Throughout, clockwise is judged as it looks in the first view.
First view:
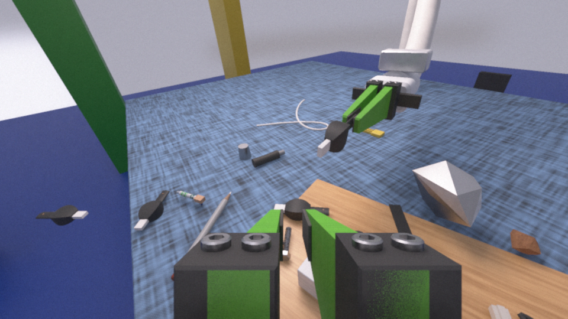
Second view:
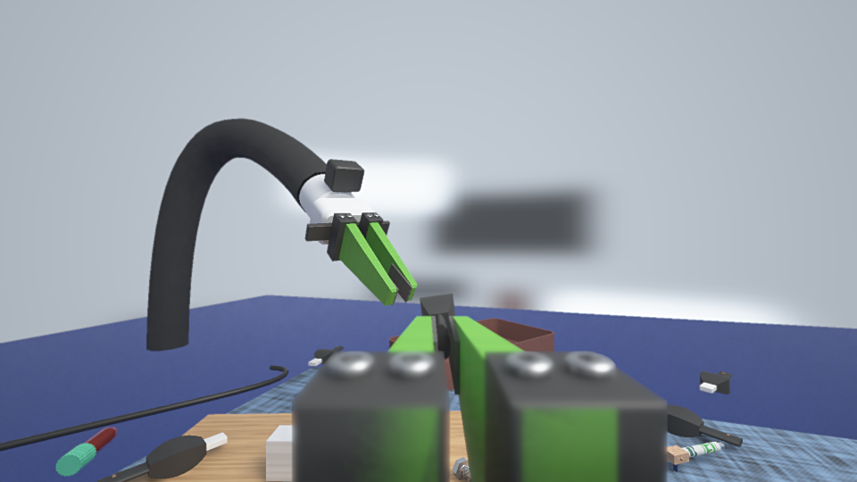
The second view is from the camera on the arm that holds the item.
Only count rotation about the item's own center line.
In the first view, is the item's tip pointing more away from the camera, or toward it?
toward

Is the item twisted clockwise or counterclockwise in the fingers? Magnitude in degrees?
clockwise, 8°

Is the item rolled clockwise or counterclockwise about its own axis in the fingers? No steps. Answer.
clockwise
